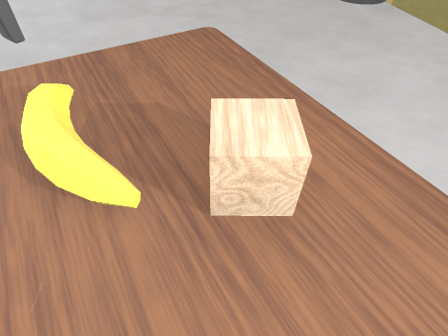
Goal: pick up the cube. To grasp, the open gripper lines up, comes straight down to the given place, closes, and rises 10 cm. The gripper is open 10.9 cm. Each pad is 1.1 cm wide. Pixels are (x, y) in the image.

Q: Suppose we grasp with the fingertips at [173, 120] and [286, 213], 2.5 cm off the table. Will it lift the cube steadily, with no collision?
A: No
